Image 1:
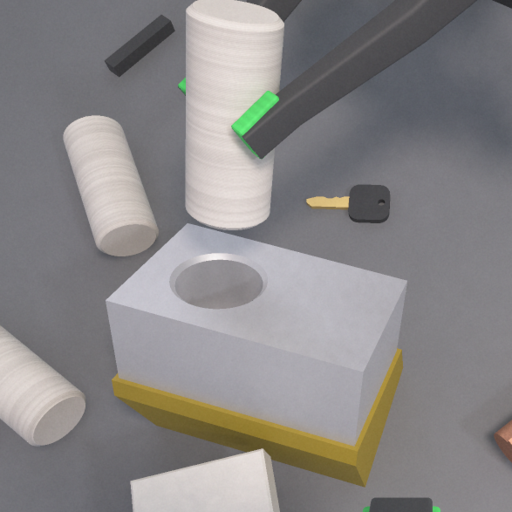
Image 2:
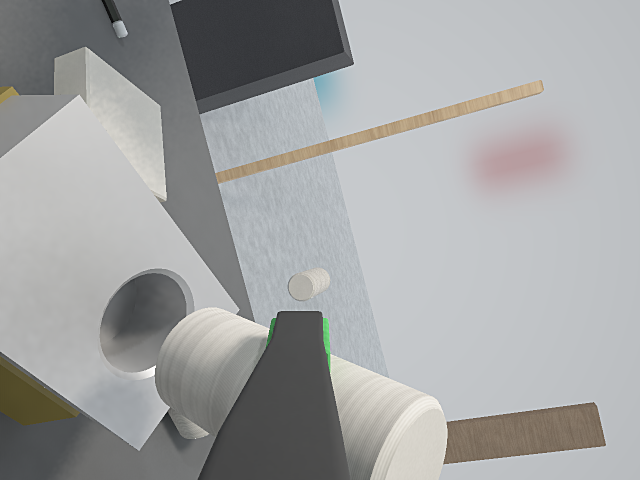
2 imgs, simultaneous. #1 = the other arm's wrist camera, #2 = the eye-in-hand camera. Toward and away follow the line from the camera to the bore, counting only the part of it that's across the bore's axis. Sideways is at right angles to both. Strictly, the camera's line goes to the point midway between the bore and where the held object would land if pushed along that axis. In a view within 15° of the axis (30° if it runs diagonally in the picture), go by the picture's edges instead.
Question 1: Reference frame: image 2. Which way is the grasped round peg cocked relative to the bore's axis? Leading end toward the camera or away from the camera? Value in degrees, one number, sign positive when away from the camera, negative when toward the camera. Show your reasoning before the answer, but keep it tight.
If it were straight, the grasped round peg would be seen about 47° from end-on
It's seen about 43° from end-on
Its tail end leans 47 - 43 = 4° toward the camera, so its leading end points away from the camera
So: 4
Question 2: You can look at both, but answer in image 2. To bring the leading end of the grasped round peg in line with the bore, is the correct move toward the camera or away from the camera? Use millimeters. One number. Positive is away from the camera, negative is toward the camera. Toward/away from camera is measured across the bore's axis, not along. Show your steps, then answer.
Image 2: leading end at [197, 356], bore at [150, 324]
Image 1: leading end at [228, 212], bore at [219, 279]
Let g be the gap along the axis, d the offset away from image 2's camera, and s the offset downward in image 2
s ≈ 3.6 mm
In image 2 it looks 16.7 mm out along the axis: 0.65 g + 0.76 d - 0.01 s = 16.7
In image 1 it looks 4.4 mm across the axis (right is positive): -0.98 d + 0.2 s = 4.4
Solving: g = 30.1 mm, d = -3.8 mm
So: 3.8
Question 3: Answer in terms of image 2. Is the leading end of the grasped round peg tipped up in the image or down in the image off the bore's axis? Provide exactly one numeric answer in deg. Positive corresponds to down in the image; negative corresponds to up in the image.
-3
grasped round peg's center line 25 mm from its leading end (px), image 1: [230, 152]
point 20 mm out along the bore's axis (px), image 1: [217, 238]
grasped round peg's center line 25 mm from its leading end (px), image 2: [253, 386]
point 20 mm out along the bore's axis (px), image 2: [188, 339]
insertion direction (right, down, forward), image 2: [-0.81, -0.15, 0.57]
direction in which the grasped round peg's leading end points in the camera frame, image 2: [-0.76, -0.17, 0.63]
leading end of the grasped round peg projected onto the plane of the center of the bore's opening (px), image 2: [137, 330]
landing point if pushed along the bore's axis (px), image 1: [230, 275]
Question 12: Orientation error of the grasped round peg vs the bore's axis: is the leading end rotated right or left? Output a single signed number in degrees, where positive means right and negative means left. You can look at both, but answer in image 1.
-4
